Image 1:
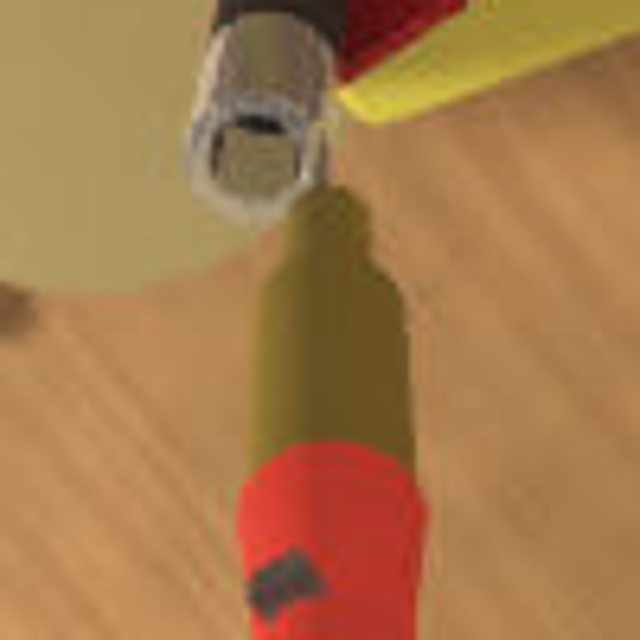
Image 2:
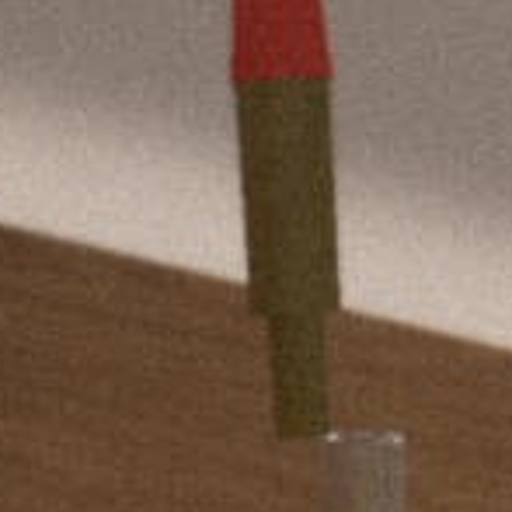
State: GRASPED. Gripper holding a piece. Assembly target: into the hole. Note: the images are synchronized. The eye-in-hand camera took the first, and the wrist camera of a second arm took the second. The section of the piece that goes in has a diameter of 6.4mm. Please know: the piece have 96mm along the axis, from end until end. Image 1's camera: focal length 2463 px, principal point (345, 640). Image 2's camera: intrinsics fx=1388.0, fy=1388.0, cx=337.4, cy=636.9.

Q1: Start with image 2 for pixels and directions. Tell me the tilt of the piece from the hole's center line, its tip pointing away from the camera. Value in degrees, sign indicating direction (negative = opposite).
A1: 2
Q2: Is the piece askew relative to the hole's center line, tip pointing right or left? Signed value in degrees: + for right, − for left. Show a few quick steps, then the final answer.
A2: Tip at (302, 435)
30 mm back along its center line: (286, 161)
If it were straight, that would be at (298, 161)
The difference has a component of 12.1 px left
At about 9.13 px/mm, that's 12.1 / 9.13 = 1.3 mm
Its rear end leans asin(1.3 / 30) = 2° that way, so its tip points right
Answer: 2
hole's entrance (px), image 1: (256, 161)
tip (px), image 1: (327, 223)
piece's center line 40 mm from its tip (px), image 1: (332, 540)
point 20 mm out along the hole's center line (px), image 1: (234, 296)
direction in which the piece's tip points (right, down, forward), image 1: [-0.01, -0.60, 0.80]
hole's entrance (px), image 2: (359, 436)
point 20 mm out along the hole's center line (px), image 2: (359, 258)
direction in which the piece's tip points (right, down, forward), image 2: [0.05, 0.96, 0.28]
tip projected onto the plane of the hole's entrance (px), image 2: (302, 438)
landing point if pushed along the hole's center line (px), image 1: (327, 221)
